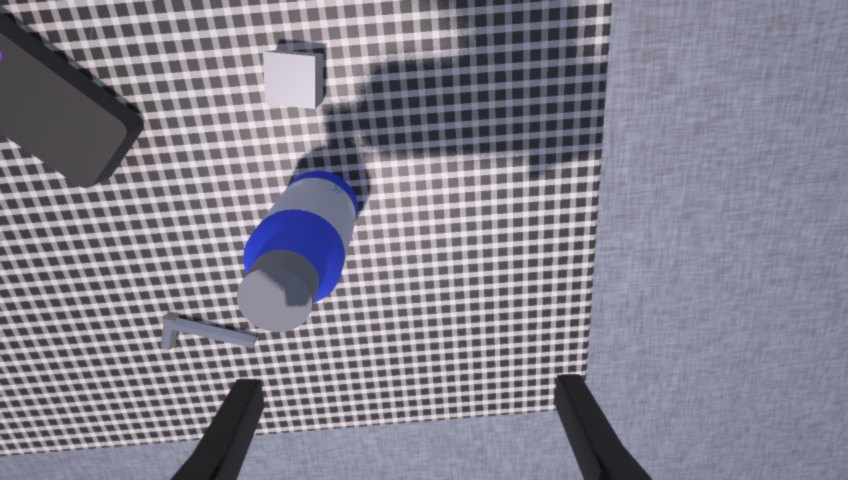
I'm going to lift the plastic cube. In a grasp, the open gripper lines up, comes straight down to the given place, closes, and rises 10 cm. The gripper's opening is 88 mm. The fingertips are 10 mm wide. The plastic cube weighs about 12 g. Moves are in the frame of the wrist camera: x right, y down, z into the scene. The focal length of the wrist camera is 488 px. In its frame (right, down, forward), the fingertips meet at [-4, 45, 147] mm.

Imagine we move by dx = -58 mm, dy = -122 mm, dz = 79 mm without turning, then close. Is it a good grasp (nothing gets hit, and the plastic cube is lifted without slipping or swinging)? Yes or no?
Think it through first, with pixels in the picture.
Open fingertips: [195, 74] and [386, 75]
Their height above the table: 28 mm
Way in: clear.
Between the pads: nothing. They close 4 mm short of it.
Answer: No

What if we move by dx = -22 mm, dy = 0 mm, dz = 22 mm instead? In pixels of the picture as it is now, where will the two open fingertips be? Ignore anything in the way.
[220, 372] and [476, 369]

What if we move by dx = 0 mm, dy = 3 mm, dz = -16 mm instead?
[242, 423] and [571, 417]
